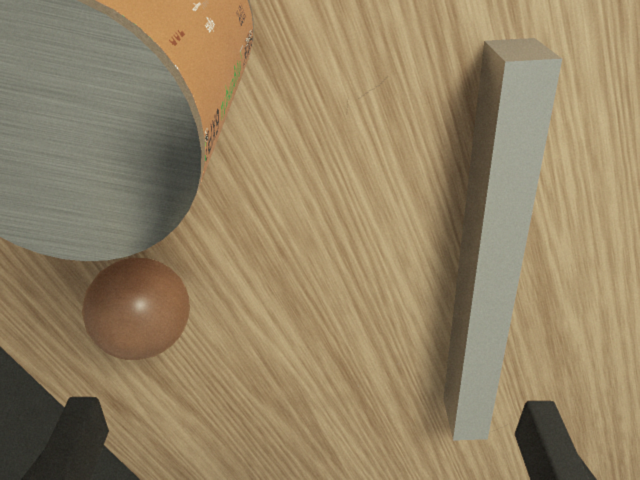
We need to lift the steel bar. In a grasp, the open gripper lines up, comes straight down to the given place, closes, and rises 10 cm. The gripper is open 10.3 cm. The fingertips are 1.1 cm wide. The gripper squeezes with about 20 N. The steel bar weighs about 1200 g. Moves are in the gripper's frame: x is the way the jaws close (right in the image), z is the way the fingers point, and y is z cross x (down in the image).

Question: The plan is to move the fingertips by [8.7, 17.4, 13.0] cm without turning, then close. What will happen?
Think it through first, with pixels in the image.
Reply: Open fingertips: [368, 422] and [531, 424]
Their height above the table: 2.0 cm
Way in: clear.
The fingers overlap it by 1.1 cm from their tips.
Width at the pads: 2.0 cm
Once gripped, the pads press on it head-on.
Weight: about 1200 g
Center of mass: [486, 276], 11.3 cm horizontally from the middle of where it's gripped
That's more twist than the pads can resist.
Answer: It swings in the fingers, since they grip too far from its center of mass.

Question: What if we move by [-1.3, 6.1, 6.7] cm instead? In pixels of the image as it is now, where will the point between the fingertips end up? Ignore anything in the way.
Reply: [280, 376]

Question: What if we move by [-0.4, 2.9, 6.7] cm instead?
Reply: [302, 319]
